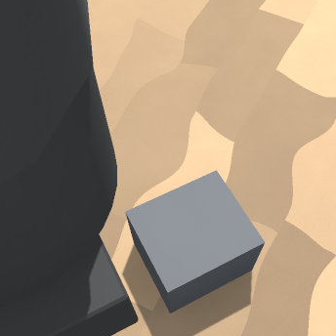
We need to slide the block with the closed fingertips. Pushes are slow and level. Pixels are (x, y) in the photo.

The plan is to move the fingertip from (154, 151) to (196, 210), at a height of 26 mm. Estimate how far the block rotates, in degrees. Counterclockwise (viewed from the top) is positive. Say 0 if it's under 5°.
-10
